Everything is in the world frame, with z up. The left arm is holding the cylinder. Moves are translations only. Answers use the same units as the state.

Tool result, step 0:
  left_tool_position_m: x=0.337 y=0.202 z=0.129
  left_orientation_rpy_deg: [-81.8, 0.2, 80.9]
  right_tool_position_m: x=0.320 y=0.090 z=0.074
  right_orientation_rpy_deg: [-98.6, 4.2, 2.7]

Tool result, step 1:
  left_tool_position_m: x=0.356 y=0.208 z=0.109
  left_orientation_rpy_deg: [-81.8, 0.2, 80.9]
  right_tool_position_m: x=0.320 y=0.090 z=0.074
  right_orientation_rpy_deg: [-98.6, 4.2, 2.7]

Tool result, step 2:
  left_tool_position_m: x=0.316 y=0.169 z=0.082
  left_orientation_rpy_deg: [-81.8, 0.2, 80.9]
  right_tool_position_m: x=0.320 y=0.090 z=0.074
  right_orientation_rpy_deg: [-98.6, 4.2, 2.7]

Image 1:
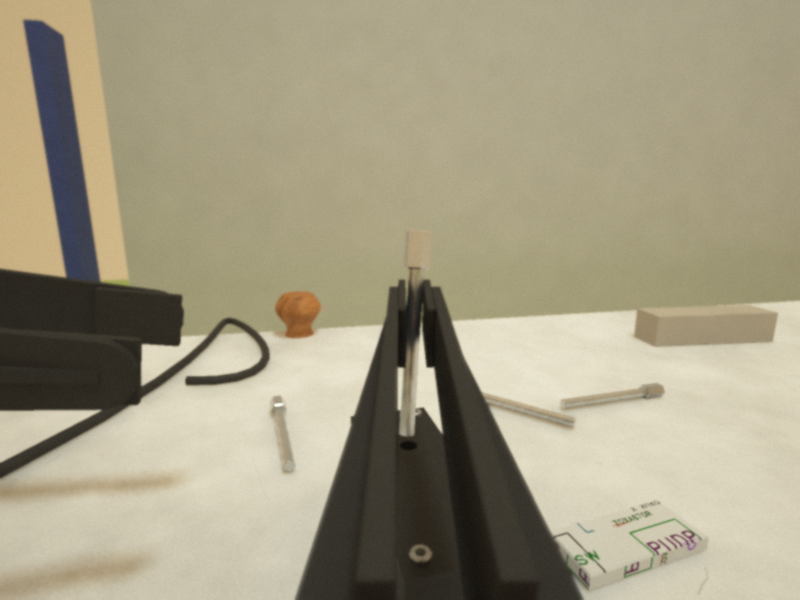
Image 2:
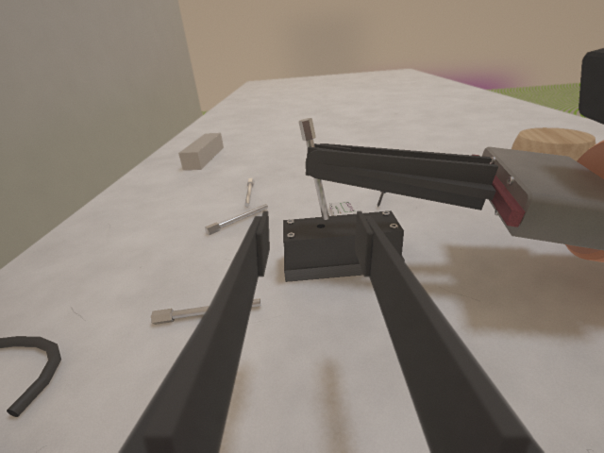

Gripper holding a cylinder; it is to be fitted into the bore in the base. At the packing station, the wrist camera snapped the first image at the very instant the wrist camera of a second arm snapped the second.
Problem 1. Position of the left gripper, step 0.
x=0.337 y=0.202 z=0.129
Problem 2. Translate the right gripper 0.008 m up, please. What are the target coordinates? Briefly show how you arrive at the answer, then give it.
Now at x=0.320 y=0.090 z=0.074
Move by x=0.000 y=0.000 z=0.008
x: 0.320 + 0.000 = 0.320
y: 0.090 + 0.000 = 0.090
z: 0.074 + 0.008 = 0.082
Answer: x=0.320 y=0.090 z=0.082
